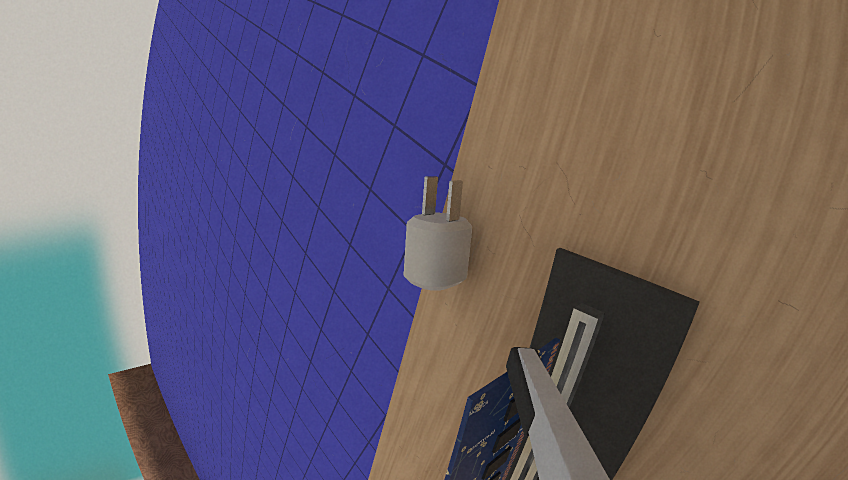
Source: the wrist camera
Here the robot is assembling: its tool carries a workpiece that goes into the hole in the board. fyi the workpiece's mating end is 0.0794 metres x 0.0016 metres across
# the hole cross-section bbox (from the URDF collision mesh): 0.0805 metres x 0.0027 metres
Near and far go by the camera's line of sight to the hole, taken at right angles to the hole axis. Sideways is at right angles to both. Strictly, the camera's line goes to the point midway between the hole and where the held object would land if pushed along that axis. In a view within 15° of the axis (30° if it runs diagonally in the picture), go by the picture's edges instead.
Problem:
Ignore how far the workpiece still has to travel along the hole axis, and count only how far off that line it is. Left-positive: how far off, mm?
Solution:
2 mm
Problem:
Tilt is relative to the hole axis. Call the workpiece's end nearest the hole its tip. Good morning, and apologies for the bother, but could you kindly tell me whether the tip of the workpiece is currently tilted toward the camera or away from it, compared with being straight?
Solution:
Toward
